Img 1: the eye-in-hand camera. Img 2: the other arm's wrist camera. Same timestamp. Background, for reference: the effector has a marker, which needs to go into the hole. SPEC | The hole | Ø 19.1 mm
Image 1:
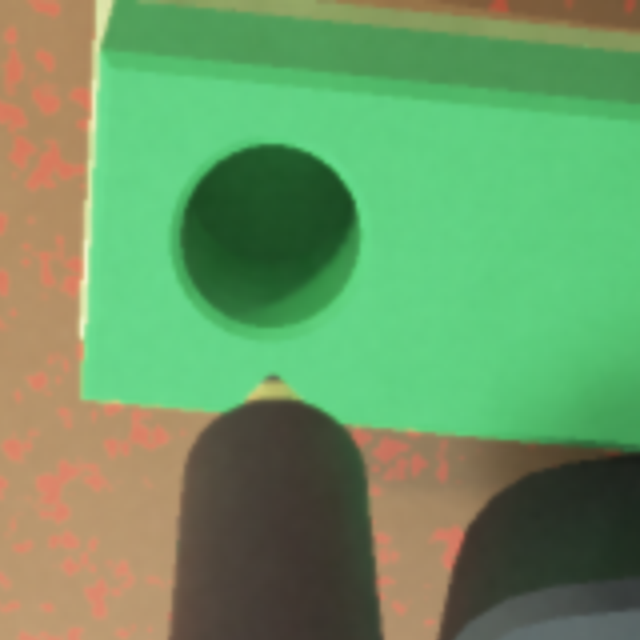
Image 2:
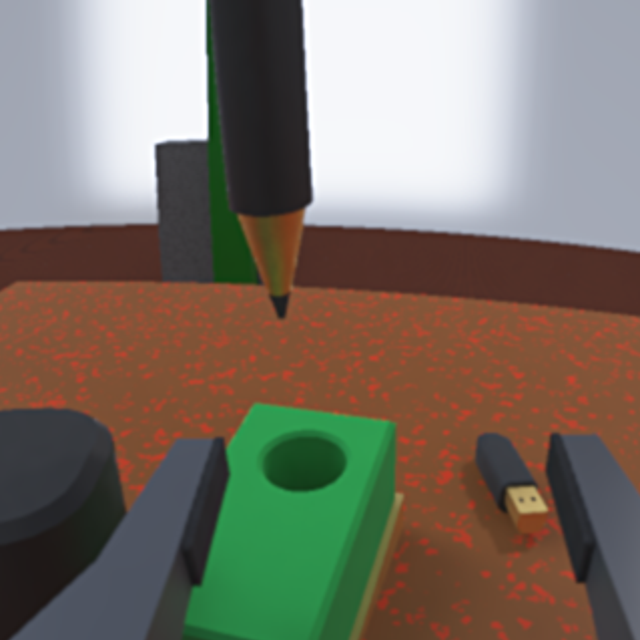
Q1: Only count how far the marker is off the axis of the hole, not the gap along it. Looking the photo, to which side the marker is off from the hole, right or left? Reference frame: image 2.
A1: Left

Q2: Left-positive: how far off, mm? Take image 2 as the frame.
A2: 1.7 mm
